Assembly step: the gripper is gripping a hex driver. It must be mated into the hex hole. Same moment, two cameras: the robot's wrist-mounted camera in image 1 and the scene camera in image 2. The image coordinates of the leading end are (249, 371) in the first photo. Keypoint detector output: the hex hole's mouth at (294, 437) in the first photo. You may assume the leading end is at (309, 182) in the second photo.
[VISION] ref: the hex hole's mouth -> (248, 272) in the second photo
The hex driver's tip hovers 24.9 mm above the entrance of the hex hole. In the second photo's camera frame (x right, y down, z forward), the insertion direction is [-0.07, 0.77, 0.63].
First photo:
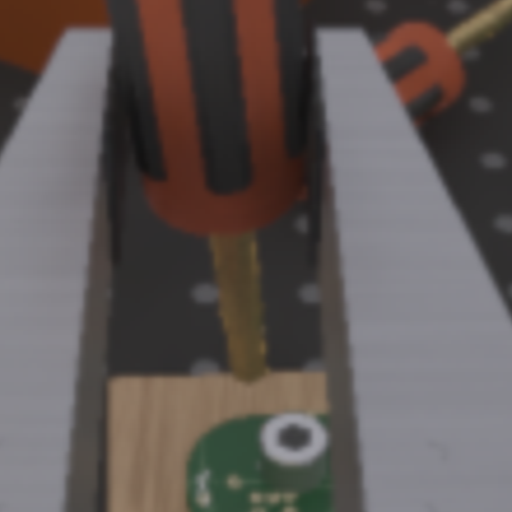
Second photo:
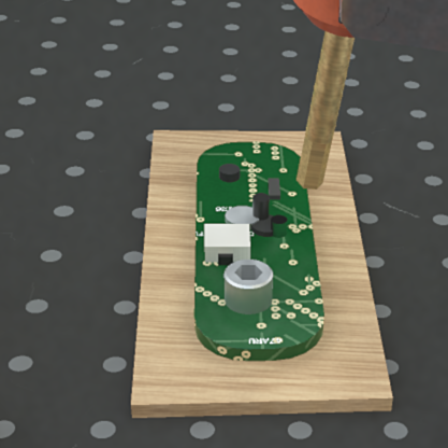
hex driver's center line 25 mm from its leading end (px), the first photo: (232, 237)
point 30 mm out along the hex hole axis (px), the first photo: (302, 281)
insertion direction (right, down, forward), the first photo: [0.00, 0.80, 0.60]
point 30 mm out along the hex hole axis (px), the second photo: (248, 136)
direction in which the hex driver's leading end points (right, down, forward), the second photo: [-0.20, 0.70, 0.68]
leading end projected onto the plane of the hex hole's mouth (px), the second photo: (304, 294)
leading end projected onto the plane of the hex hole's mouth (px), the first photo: (246, 497)
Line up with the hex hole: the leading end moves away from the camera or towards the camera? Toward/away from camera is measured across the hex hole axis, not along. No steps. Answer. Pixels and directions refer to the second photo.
away
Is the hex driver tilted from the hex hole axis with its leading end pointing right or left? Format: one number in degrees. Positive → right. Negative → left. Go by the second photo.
-7
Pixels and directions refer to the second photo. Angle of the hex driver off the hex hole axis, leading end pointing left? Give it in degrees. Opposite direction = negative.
7
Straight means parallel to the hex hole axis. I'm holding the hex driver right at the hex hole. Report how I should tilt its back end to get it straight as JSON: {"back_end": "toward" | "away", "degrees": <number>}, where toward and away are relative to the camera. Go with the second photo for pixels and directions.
{"back_end": "away", "degrees": 5}
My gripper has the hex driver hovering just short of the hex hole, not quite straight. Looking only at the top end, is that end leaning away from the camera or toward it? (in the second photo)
Toward the camera.
